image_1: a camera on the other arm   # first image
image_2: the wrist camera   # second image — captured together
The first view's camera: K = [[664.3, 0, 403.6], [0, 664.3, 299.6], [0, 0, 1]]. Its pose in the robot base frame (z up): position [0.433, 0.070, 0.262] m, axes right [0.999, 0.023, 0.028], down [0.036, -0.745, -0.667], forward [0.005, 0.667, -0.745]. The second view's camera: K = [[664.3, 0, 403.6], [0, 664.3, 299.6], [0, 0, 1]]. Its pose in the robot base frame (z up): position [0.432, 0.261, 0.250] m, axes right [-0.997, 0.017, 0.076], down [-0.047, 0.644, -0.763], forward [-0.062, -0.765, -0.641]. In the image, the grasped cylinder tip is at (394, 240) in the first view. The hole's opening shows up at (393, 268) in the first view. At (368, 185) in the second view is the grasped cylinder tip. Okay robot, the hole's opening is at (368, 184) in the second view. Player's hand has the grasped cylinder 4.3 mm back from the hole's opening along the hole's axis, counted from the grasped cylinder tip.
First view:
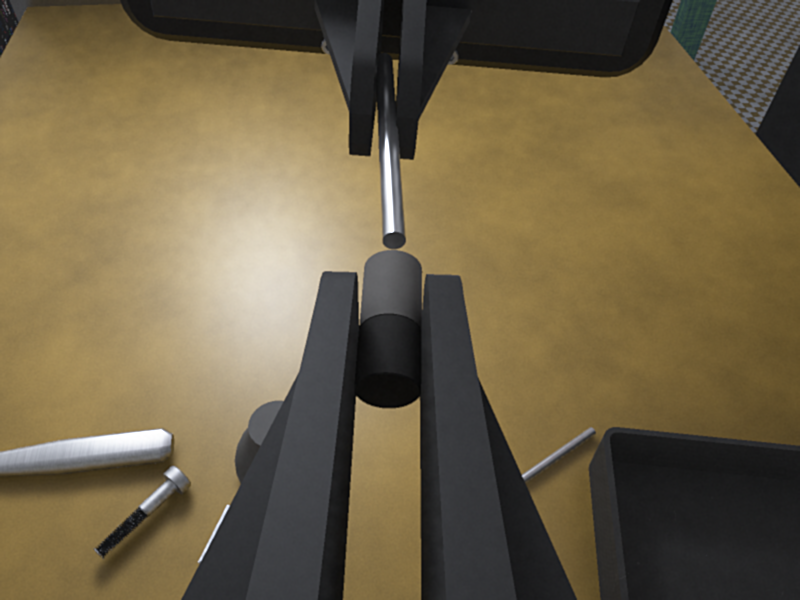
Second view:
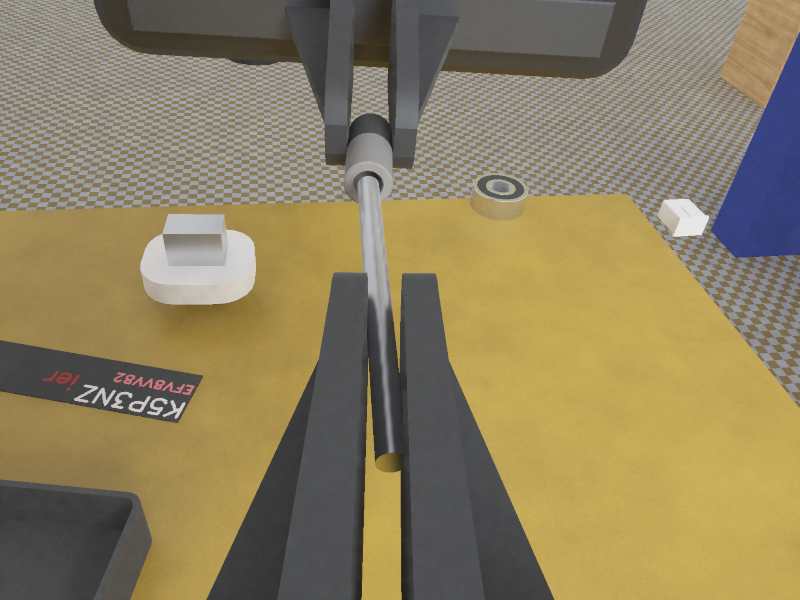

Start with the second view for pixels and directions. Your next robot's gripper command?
Tilt the grasped cylinder's back end 4° to the left and 3° toward the viewer, pivoting on its tip. Move the grasped cylinder 0.0022 m away from the viewer. Then guide it straight in.
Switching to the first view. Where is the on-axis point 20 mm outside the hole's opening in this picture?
(396, 188)
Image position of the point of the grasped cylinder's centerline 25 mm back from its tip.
(389, 153)
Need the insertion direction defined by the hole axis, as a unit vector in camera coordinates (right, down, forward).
[-0.02, 0.77, -0.64]
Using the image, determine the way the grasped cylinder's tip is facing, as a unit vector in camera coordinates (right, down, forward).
[0.05, 0.73, -0.68]
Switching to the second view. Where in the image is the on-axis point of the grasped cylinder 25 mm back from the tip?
(375, 268)
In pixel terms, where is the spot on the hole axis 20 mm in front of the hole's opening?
(365, 240)
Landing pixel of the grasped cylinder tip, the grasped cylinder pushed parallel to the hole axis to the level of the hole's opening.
(368, 174)
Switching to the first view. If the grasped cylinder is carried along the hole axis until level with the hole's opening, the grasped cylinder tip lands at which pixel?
(393, 259)
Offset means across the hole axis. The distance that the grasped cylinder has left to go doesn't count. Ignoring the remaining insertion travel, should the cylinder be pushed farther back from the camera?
Yes.
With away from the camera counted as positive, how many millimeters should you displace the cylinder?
2.2 mm
